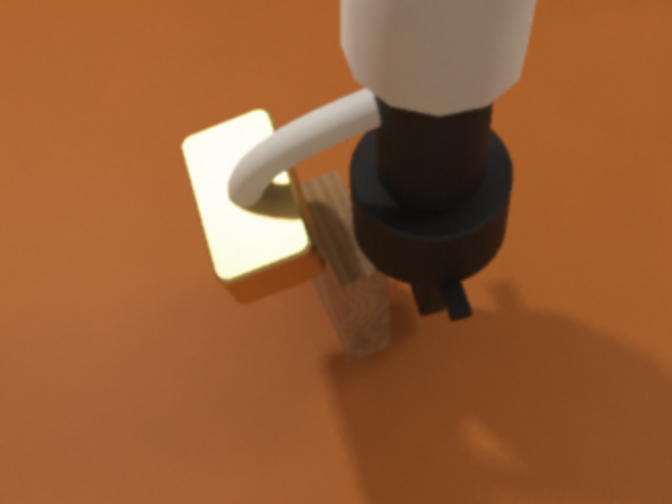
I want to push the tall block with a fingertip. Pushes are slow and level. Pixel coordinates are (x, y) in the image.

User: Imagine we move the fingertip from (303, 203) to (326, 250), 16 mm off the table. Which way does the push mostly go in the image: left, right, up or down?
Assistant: down

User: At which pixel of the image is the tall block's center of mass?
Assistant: (343, 269)

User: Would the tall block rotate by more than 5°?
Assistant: No.
